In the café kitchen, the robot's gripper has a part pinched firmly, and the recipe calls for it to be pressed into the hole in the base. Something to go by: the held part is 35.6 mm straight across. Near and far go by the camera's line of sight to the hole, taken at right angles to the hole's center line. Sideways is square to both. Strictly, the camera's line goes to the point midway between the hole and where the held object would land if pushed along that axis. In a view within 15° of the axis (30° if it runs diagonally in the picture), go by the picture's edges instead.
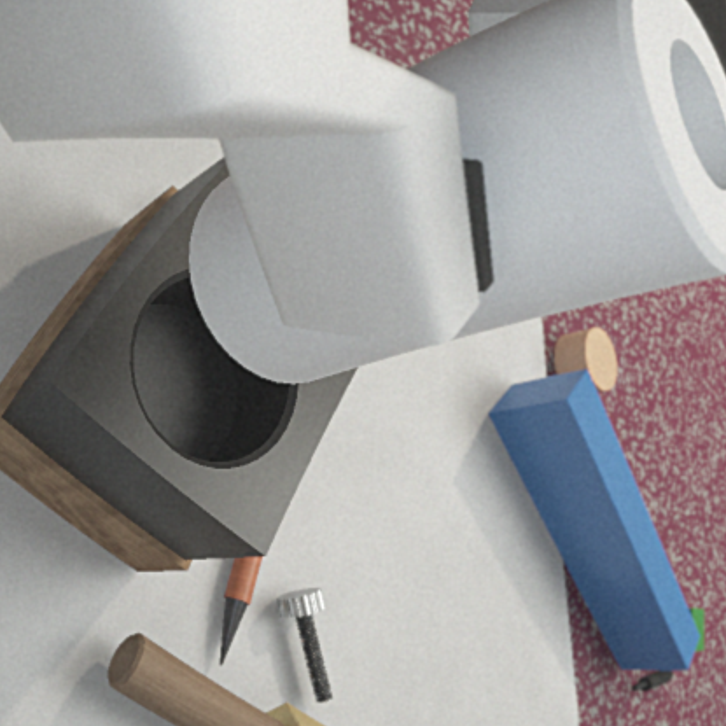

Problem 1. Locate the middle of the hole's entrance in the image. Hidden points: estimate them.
(220, 365)

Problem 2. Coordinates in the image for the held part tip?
(285, 272)

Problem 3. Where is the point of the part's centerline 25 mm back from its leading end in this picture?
(398, 221)

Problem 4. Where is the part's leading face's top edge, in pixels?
(248, 169)

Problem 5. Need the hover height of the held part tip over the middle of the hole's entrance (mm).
35.1

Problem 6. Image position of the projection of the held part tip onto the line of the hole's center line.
(333, 321)

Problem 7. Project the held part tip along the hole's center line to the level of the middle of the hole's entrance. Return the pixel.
(177, 327)

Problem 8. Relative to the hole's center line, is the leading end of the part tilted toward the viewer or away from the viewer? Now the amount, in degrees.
0°

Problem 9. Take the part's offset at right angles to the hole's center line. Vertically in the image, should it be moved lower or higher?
Lower

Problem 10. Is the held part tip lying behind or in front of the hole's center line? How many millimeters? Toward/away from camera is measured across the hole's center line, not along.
6.0 mm in front

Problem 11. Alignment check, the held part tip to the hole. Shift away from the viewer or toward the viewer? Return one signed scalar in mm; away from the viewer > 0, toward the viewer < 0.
6.0

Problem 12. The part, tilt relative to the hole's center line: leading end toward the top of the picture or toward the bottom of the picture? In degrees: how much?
0°
